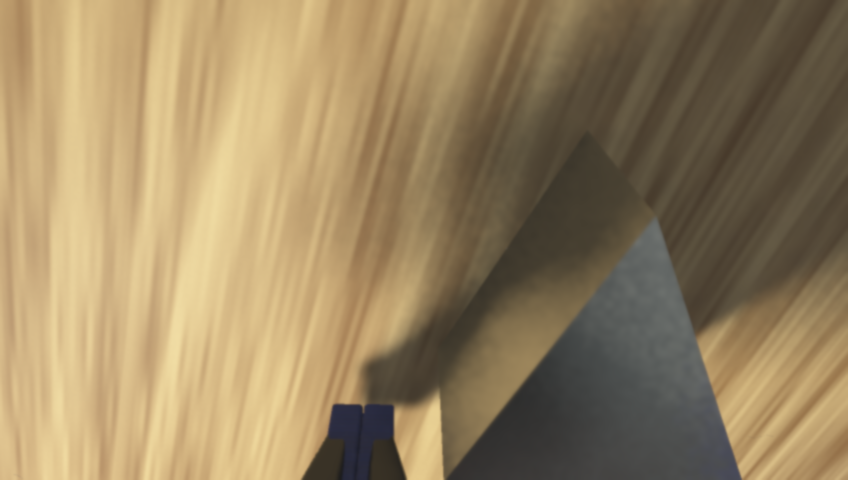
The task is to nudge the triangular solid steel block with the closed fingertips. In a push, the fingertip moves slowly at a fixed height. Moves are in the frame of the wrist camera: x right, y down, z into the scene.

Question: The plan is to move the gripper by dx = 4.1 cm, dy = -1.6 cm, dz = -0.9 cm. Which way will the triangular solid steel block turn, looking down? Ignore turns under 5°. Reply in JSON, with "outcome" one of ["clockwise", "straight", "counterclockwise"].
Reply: {"outcome": "straight"}
